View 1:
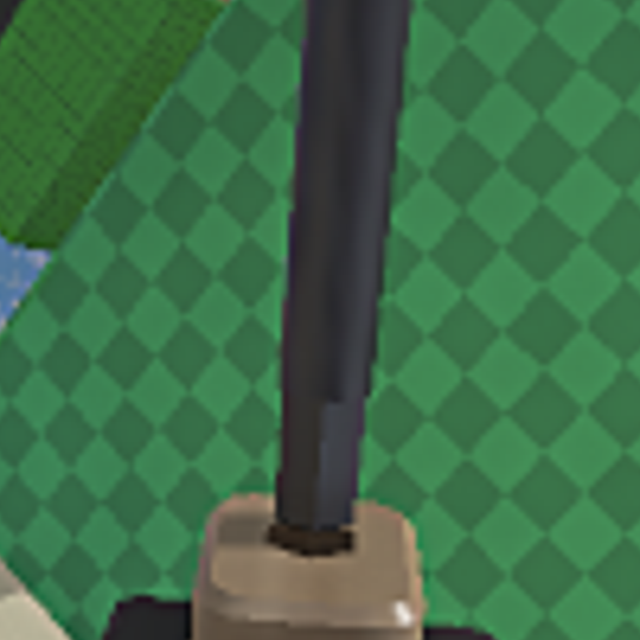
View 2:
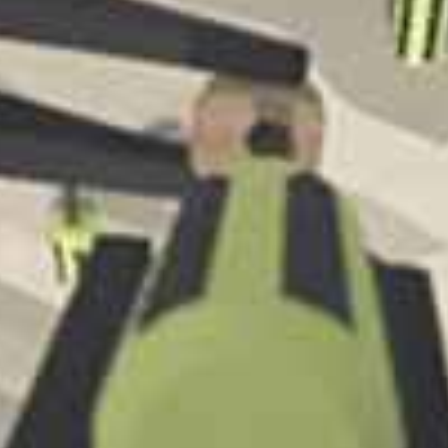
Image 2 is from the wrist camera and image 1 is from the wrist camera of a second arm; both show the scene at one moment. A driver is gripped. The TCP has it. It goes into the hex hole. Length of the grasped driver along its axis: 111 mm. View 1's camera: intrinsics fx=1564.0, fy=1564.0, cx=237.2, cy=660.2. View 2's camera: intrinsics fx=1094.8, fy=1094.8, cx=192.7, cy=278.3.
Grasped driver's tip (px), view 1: [313, 518]
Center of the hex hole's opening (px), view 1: [311, 539]
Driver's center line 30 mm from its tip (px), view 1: [351, 89]
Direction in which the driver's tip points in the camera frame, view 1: [-0.06, 0.89, 0.45]
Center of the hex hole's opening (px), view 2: [265, 139]
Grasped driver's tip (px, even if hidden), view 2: [276, 142]
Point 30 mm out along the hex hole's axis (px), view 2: [262, 183]
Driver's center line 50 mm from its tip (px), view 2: [267, 226]
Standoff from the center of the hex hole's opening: 0.9 mm
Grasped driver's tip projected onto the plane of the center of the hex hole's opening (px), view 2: [276, 141]
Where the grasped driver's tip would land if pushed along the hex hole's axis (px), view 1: [312, 530]
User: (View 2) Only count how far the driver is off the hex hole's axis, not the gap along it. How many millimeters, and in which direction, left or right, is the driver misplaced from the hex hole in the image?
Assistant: 1.8 mm, right
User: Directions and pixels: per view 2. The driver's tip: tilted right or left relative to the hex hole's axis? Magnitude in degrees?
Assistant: Right, 1°
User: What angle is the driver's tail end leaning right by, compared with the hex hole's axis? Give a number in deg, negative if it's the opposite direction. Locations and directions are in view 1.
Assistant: 0
